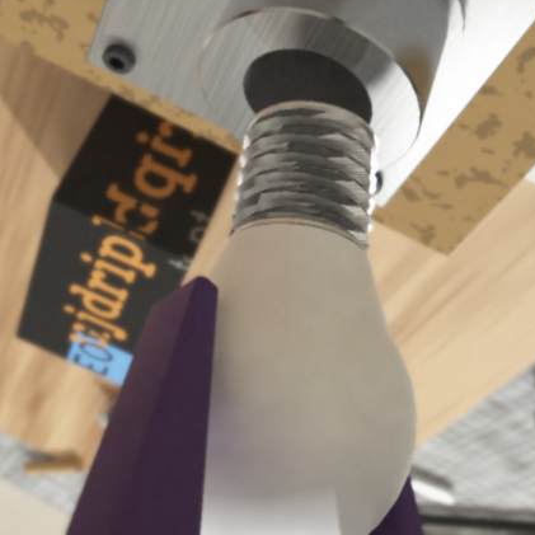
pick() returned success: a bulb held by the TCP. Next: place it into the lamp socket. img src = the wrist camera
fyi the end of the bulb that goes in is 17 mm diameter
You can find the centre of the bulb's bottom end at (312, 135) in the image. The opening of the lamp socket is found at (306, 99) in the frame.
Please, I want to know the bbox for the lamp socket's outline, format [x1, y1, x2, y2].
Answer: [243, 48, 372, 146]
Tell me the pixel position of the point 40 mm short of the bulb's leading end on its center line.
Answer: (272, 457)
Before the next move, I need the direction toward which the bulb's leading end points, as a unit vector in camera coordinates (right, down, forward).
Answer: [0.12, -0.81, 0.57]
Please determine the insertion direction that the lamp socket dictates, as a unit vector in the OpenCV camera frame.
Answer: [0.29, -0.68, 0.68]
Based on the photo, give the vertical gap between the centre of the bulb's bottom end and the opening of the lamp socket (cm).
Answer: 0.8 cm
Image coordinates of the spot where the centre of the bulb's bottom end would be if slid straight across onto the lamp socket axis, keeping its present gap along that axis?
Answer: (289, 143)
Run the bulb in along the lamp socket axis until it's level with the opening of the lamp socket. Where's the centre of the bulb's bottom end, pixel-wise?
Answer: (329, 90)
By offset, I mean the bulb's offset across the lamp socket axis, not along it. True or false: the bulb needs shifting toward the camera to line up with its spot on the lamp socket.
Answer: False
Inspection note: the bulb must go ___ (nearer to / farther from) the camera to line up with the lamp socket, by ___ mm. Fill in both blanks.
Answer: Farther from, 3 mm
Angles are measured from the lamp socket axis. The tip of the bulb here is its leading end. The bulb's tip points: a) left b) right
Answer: a
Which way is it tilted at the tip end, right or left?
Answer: left
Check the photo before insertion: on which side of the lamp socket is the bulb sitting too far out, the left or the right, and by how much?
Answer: The right, 2 mm
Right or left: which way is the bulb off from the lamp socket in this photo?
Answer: It's off to the right.
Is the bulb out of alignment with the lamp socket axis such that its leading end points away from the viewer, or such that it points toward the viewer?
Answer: Toward
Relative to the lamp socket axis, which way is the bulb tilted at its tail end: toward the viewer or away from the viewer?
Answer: Away
